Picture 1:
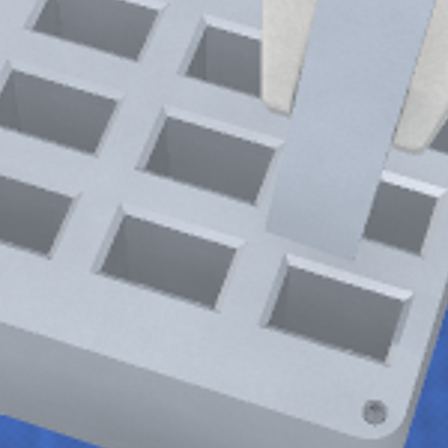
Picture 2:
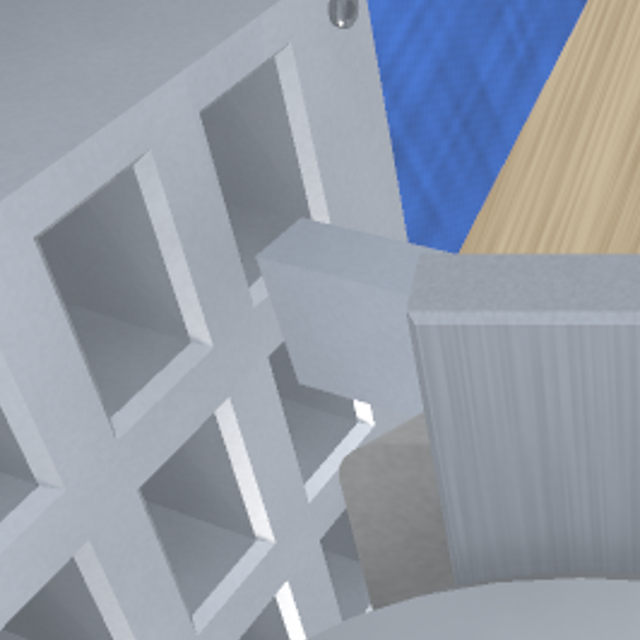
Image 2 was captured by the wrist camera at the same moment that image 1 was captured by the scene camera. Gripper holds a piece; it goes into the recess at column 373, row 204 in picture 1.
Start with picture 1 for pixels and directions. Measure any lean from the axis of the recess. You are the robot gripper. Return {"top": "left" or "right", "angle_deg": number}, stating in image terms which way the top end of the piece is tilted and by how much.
{"top": "right", "angle_deg": 5}
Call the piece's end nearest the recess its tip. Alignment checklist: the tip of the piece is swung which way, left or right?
left
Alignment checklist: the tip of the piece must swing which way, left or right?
right
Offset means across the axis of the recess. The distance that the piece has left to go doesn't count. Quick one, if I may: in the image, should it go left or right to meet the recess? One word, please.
right
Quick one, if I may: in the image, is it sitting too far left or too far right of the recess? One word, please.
left
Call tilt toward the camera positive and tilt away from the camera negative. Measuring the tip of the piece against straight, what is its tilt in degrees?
+2°
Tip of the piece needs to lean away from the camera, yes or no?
Yes
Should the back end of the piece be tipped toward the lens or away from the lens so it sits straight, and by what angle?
Toward the lens, 2°
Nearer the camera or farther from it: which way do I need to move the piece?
Farther from it.
